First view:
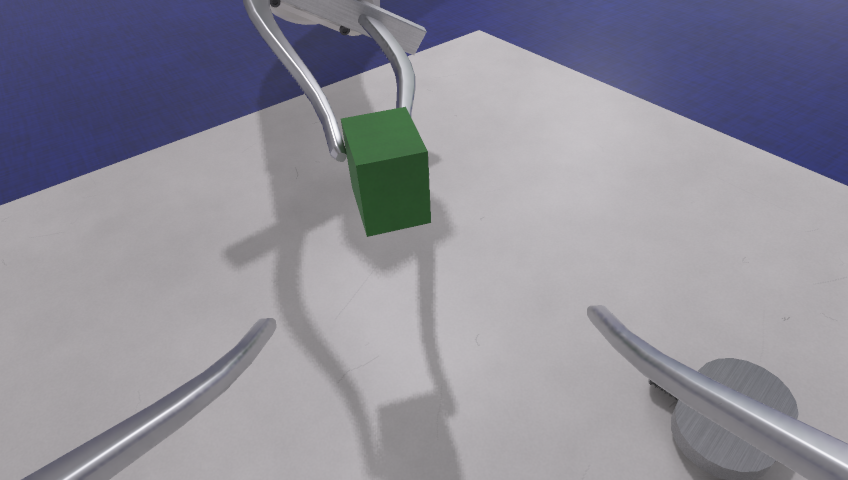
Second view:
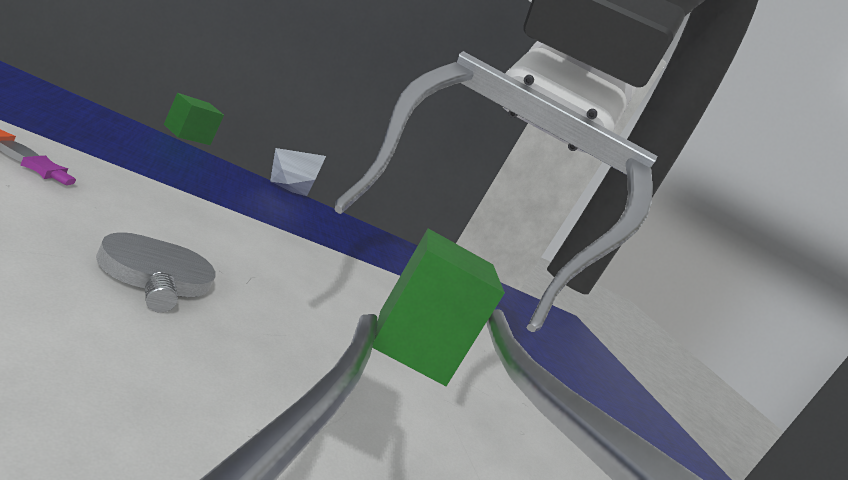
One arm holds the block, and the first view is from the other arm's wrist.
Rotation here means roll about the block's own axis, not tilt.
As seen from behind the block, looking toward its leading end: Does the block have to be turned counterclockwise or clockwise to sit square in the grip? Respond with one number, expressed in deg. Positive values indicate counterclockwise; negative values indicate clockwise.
32

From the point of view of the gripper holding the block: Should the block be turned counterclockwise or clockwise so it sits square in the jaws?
counterclockwise

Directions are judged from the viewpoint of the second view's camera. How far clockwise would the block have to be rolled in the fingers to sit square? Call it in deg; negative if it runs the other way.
-32

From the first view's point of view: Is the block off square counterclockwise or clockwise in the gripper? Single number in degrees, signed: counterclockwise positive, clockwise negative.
32
